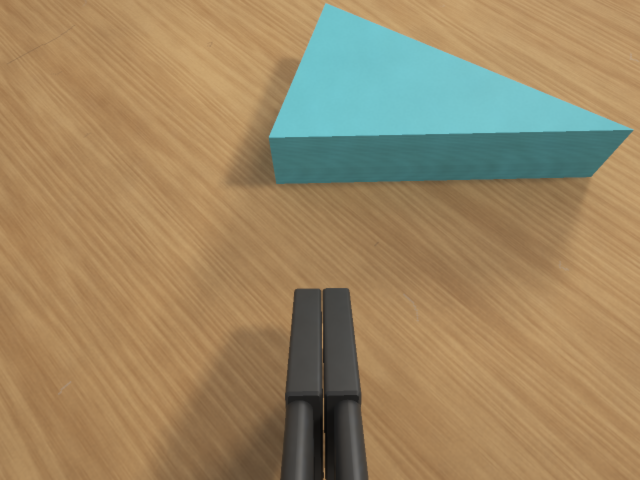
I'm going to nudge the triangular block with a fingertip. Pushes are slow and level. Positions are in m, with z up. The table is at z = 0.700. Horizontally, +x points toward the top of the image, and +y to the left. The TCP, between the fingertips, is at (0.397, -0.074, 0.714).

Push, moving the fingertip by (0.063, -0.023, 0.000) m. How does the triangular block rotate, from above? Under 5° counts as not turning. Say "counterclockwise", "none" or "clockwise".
none

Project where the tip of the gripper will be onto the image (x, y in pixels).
(397, 122)

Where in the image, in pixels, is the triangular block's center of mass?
(398, 111)

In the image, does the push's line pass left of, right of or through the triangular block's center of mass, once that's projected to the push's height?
Through it
